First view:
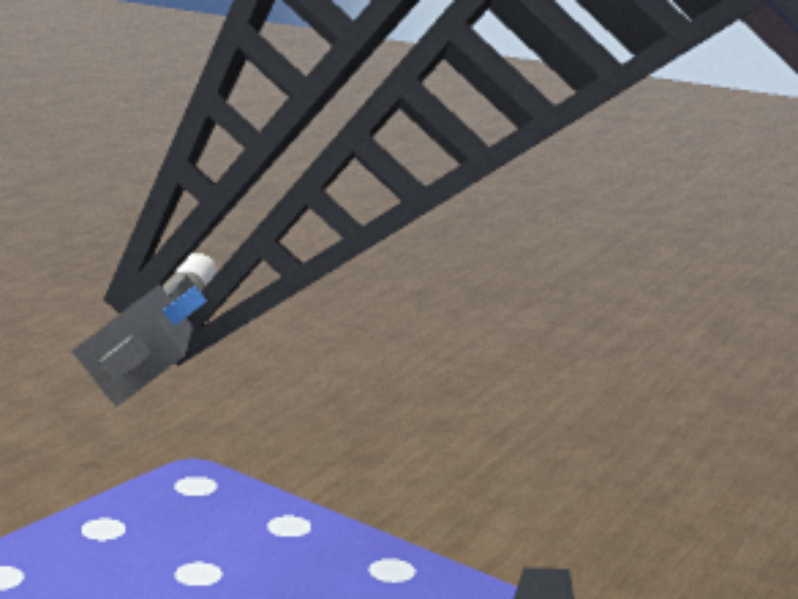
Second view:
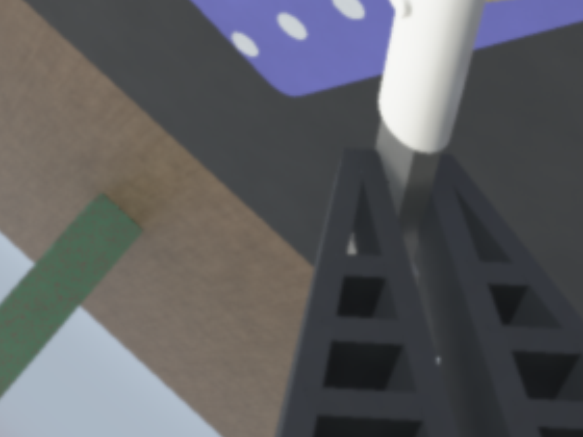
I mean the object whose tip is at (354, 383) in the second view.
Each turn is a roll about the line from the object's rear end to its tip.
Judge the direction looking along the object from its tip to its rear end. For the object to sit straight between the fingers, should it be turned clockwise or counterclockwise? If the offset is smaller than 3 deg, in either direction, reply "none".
Counterclockwise

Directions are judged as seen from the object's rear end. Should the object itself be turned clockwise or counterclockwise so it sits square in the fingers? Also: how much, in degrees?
Clockwise, 11.3 deg
